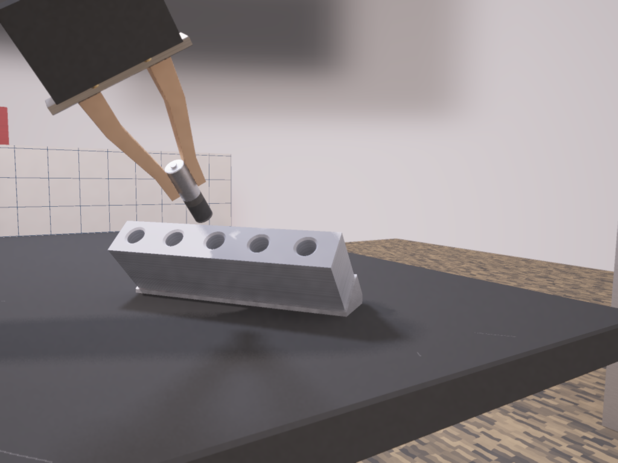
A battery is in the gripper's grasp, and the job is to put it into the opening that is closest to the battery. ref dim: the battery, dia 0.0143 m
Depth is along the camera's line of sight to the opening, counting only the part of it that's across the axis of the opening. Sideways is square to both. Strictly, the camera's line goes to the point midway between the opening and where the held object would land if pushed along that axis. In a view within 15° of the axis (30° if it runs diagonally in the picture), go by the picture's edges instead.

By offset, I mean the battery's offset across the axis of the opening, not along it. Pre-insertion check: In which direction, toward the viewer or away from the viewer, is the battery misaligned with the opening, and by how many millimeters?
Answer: Away from the viewer, 4.3 mm
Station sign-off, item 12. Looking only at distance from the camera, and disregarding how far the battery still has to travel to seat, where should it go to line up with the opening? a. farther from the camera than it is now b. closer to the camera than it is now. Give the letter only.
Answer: b
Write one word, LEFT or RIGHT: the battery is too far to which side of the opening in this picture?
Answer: RIGHT
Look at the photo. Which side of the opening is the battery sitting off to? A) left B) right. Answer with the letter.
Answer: B
